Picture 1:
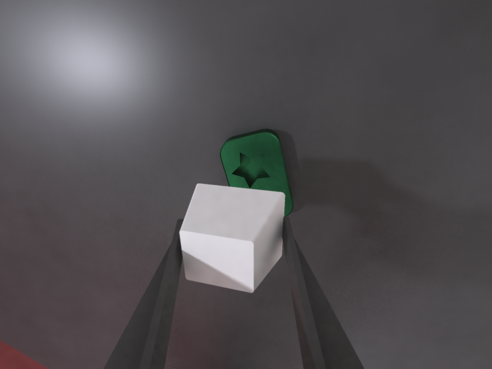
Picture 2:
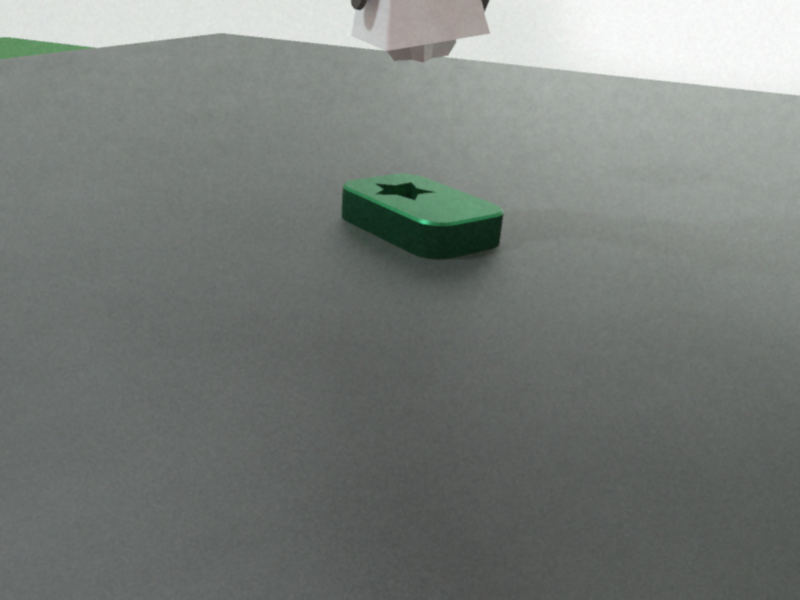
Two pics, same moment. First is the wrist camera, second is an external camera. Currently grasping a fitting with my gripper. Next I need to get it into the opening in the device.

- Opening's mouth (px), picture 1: [251, 169]
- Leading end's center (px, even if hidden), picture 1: [244, 212]
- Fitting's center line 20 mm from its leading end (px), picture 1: [233, 231]
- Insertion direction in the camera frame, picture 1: [0.10, -0.37, 0.92]
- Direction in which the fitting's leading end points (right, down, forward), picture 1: [0.26, -0.39, 0.88]
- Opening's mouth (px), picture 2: [402, 190]
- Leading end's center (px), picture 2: [420, 56]
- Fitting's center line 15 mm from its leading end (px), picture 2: [418, 21]
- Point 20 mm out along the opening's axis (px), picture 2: [405, 149]
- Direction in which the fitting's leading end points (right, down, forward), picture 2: [0.07, 0.87, 0.49]
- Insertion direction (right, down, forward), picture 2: [-0.07, 0.91, 0.40]
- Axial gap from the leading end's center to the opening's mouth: 63.9 mm
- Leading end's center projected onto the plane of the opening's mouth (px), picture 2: [409, 193]
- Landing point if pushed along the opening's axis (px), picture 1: [252, 176]
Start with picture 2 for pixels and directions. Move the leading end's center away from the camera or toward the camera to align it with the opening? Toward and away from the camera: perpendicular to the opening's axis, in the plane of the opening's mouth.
Away
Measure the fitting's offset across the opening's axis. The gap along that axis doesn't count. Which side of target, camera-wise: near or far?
Near.
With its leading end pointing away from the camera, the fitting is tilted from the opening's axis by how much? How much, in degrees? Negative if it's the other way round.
6
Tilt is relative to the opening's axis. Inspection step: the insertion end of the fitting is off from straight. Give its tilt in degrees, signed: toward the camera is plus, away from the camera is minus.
-6°
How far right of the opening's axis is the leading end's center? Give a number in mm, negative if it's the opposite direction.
3.6
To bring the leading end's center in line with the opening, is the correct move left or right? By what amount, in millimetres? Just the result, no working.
Left, 3.6 mm
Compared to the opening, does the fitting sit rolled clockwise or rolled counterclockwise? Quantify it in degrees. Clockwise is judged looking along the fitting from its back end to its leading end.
Clockwise, 15°
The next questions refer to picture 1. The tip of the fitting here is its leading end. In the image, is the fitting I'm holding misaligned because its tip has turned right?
Yes
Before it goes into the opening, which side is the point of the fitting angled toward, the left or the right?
It's angled toward the right.
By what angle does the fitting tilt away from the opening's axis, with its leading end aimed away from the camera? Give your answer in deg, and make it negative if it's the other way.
-4
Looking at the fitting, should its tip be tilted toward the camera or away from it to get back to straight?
away
